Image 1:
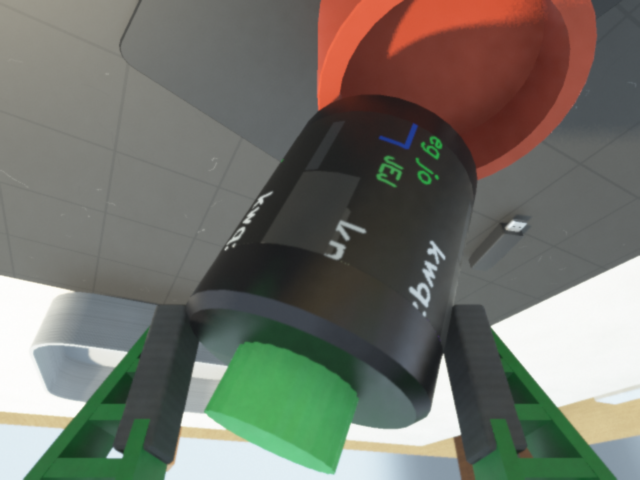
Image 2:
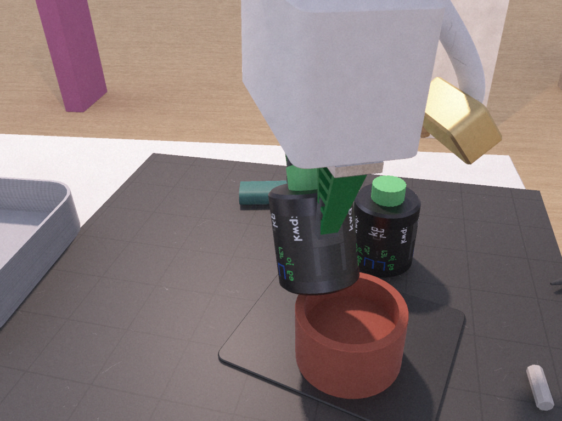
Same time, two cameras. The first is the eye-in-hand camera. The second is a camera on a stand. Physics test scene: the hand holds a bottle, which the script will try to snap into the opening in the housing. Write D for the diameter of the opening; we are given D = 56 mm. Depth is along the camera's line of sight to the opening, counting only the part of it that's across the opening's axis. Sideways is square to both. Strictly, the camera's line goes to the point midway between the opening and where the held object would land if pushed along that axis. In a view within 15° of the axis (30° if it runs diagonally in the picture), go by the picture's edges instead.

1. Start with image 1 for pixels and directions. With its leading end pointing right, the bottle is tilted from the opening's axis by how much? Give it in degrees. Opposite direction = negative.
20.1

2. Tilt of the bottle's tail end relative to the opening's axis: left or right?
Left

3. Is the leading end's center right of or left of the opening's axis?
Left

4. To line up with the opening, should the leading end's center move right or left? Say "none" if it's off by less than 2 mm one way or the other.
Right

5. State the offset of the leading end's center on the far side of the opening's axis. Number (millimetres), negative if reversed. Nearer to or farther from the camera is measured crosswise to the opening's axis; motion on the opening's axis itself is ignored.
8.0

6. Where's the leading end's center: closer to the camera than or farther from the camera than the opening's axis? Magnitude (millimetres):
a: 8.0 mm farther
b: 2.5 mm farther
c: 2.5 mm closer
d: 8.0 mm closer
a
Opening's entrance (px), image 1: [447, 100]
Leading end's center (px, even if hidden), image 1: [382, 173]
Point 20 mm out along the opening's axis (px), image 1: [465, 151]
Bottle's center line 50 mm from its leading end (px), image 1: [312, 337]
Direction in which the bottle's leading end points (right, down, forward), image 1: [0.37, -0.74, 0.56]
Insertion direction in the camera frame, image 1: [0.00, -0.80, 0.60]
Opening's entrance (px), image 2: [351, 307]
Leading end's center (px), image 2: [319, 280]
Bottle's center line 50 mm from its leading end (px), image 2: [310, 199]
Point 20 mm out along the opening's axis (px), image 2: [353, 282]
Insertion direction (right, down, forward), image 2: [0.02, 0.83, 0.56]
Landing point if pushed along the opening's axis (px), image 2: [319, 294]
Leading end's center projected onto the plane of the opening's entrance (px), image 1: [379, 145]

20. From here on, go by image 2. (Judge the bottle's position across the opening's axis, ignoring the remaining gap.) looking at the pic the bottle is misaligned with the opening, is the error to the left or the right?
to the left

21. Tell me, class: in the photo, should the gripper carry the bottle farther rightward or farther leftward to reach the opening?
It should carry it farther rightward.

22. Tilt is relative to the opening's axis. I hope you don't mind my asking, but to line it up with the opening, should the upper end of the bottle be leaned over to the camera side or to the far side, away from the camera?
Camera side
